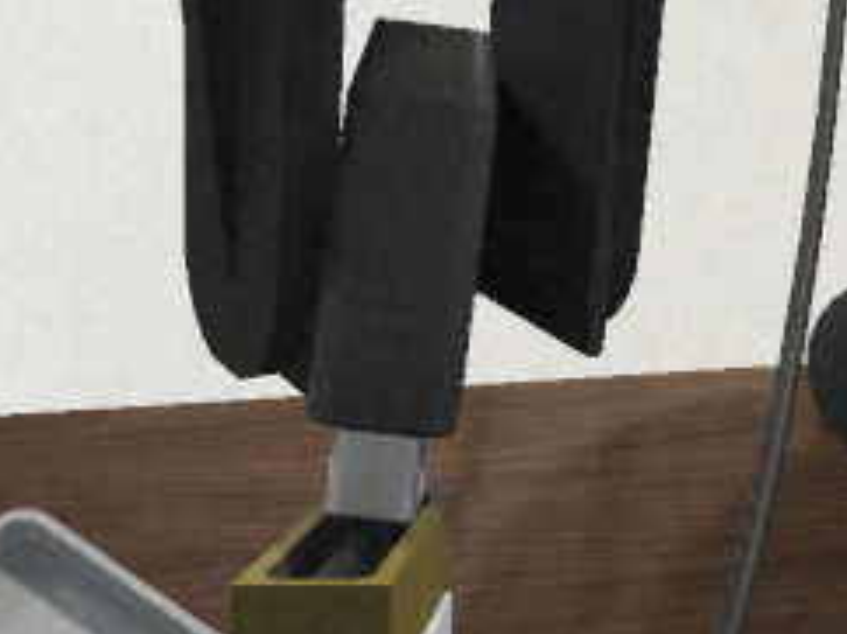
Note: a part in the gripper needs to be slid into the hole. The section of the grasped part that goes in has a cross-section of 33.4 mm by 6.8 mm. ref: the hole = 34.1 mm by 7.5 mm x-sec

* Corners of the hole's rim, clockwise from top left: [258, 579], [347, 493], [433, 493], [370, 579]
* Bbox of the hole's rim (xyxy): [258, 493, 433, 579]
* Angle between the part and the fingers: 16.2 deg
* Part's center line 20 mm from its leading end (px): [413, 247]
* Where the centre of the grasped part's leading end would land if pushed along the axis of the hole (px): [382, 504]
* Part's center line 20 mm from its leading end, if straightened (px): [384, 246]
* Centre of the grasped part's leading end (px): [382, 486]
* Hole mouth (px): [357, 530]
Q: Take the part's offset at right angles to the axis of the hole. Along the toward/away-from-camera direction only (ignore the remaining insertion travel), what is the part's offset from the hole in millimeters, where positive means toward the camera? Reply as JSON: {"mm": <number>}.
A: {"mm": -11.5}
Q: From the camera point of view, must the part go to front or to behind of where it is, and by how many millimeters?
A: To front, 11.5 mm
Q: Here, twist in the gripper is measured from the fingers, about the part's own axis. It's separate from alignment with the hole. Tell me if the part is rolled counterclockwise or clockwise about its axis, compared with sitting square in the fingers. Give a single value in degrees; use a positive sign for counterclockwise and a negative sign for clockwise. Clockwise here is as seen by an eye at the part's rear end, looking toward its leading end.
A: -30.0
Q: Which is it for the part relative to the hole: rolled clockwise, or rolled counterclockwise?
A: Counterclockwise
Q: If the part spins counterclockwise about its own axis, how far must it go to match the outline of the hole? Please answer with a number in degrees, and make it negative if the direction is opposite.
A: -5.1
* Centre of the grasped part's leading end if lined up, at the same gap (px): [357, 511]
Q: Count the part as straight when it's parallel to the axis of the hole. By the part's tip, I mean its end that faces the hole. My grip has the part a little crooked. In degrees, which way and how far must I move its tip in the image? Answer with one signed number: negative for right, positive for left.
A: -7.0°
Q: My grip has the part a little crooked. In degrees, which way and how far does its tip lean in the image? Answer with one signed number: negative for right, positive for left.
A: 7.0°
